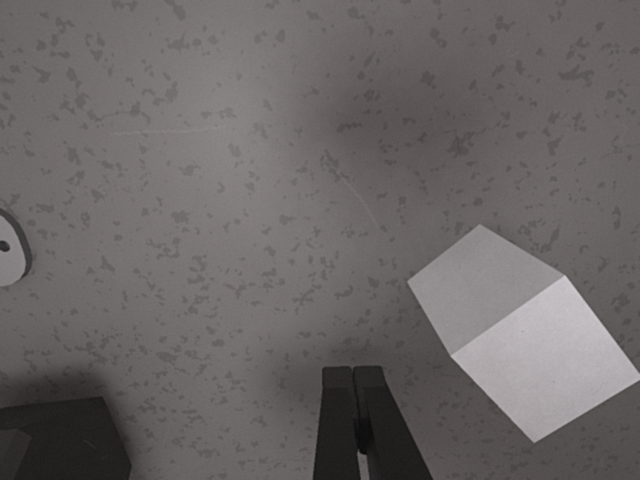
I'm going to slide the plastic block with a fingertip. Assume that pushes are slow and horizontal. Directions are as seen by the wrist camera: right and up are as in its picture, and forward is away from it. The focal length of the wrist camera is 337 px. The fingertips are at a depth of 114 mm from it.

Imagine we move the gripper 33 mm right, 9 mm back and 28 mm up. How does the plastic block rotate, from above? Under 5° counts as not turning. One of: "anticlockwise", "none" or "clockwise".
clockwise

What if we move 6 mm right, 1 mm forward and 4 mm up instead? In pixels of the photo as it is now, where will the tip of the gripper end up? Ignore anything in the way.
(369, 370)
